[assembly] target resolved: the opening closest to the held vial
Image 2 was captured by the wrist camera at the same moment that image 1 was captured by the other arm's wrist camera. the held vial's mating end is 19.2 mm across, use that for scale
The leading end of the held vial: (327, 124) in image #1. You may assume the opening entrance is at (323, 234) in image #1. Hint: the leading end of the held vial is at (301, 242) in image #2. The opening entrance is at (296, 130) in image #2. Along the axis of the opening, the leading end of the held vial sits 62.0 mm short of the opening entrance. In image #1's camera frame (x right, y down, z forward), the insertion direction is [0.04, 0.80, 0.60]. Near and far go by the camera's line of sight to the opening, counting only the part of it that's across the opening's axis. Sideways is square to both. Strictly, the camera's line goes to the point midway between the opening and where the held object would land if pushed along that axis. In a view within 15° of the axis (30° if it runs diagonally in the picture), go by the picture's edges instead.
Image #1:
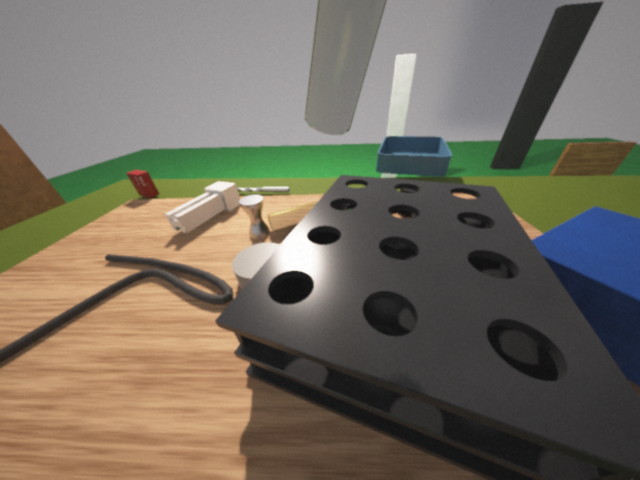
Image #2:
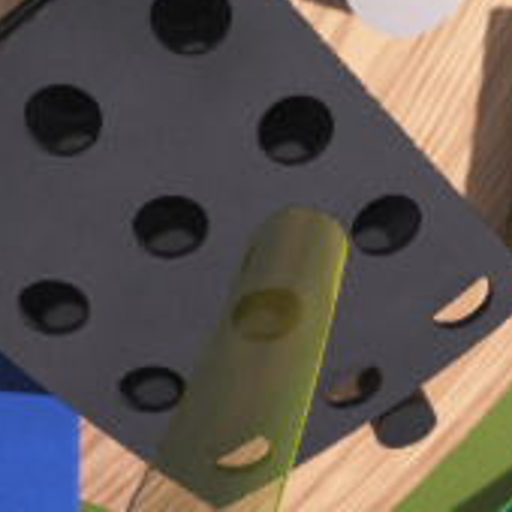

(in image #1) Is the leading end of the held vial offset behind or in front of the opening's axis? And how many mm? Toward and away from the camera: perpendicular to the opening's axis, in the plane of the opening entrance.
11 mm in front
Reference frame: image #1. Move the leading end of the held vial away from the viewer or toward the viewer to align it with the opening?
away
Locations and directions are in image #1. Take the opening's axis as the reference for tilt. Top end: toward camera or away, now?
toward
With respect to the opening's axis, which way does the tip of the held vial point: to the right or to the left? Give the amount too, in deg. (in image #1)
13.3 deg left
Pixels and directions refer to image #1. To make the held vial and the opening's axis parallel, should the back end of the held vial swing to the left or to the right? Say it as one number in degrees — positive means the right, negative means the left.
-13.3
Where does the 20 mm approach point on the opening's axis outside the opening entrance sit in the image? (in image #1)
(322, 205)
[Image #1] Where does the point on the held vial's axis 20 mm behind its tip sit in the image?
(339, 62)
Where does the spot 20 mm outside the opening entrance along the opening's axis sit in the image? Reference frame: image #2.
(311, 161)
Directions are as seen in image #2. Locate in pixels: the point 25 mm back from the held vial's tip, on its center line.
(276, 317)
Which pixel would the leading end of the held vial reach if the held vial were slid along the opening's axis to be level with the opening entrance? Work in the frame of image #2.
(255, 127)
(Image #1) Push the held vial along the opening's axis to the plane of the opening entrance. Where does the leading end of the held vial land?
(330, 244)
